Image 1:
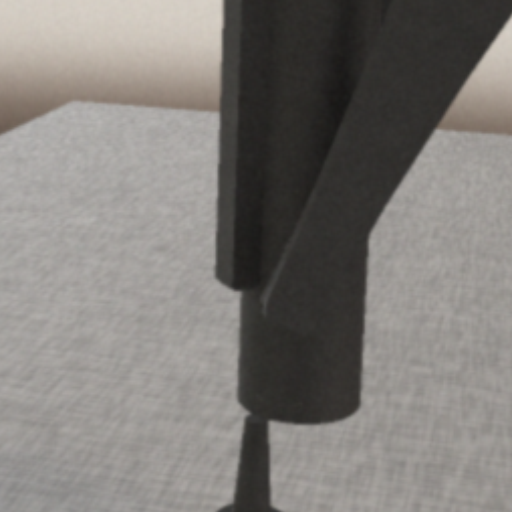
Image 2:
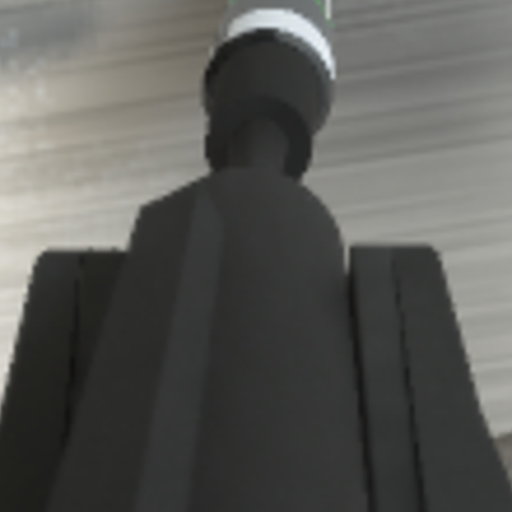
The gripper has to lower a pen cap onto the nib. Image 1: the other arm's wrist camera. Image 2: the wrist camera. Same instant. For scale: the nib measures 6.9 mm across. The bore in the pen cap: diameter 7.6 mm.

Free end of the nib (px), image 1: (256, 418)
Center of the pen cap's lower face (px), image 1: (298, 403)
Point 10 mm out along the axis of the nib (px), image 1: (262, 305)
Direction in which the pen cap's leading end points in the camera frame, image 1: [-0.02, 0.98, 0.21]
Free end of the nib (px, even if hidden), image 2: (251, 190)
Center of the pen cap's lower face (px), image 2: (246, 260)
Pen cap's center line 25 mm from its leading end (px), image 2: (230, 449)
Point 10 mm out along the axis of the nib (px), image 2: (242, 247)
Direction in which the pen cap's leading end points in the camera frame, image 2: [0.01, -0.21, 0.98]
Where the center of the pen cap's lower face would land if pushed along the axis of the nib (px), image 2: (247, 251)
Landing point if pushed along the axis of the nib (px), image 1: (297, 421)
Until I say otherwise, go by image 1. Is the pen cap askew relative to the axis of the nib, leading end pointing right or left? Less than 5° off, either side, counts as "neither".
neither
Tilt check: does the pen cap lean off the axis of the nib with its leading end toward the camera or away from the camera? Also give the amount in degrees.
Toward, 1.1°
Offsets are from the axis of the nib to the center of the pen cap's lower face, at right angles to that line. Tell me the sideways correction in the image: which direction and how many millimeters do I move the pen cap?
Left, 3 mm
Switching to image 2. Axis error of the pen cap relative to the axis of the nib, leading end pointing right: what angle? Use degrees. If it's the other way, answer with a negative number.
-1.1
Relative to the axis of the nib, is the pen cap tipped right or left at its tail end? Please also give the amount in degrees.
Right, 1.1°
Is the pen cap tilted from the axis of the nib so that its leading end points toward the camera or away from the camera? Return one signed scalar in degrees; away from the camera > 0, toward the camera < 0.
1.1
